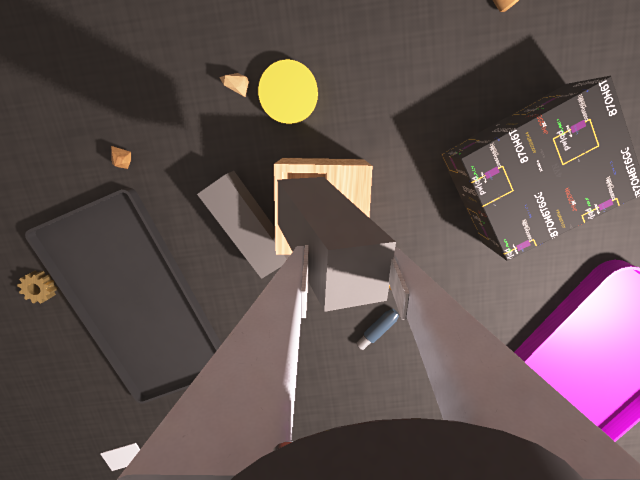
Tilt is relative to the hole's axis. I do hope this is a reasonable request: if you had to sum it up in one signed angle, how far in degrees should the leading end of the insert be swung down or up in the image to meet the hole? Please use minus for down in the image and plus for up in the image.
-10°
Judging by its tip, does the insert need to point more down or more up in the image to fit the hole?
down
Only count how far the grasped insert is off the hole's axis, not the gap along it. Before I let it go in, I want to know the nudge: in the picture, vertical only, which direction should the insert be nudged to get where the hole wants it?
Down
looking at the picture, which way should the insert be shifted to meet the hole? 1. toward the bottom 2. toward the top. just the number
1
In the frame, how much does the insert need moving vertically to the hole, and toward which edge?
3.4 mm, toward the bottom edge
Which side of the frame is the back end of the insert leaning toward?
Right
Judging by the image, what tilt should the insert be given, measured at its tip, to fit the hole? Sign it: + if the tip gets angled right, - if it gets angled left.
19°
